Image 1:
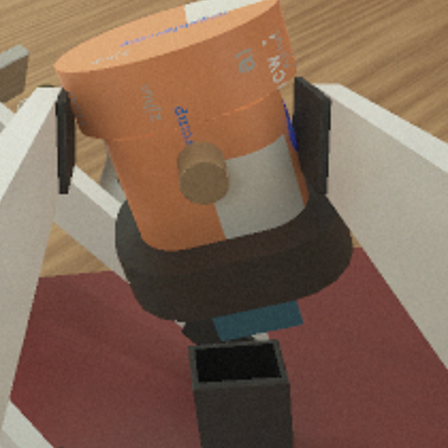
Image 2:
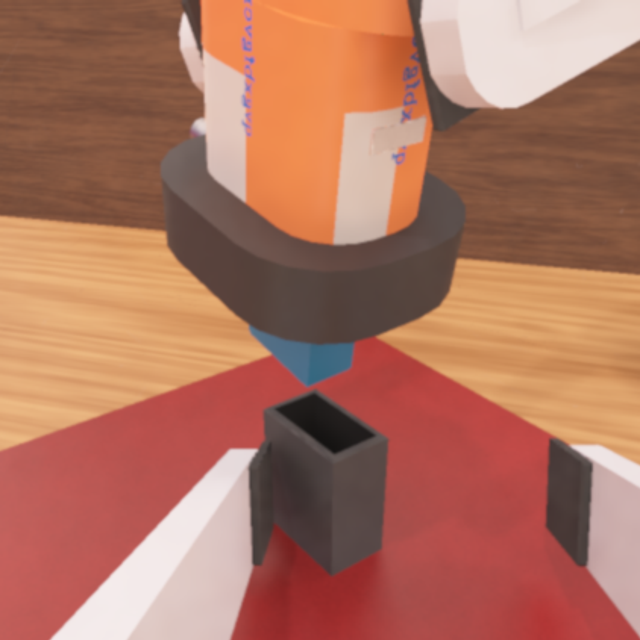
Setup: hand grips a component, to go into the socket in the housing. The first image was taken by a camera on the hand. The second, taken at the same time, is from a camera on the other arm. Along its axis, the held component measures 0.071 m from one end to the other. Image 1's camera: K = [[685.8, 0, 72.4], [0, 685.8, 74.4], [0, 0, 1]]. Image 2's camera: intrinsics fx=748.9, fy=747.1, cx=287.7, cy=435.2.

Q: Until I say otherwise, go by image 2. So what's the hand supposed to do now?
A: Tilt the component's tail end 3.8 degrees left and 9.8 degrees away from the camera, pivoting on its tip. Move the component 4.4 mm right and 4.2 mm toward the camera. Then slide it straight in.
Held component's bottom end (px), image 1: [258, 318]
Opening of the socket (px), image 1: [236, 362]
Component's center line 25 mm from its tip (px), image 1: [228, 229]
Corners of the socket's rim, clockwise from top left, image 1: [194, 349], [273, 343], [281, 377], [198, 382]
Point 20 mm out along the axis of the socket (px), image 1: [229, 297]
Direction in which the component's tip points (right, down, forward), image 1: [0.35, 0.87, 0.35]
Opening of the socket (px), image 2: [323, 421]
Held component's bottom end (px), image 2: [298, 351]
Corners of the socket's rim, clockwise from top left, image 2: [273, 408], [314, 392], [377, 435], [334, 454]
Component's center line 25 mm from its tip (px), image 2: [306, 222]
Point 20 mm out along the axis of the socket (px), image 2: [324, 321]
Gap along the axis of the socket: 12.1 mm
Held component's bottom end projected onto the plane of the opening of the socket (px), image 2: [299, 409]
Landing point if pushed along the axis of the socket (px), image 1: [262, 357]
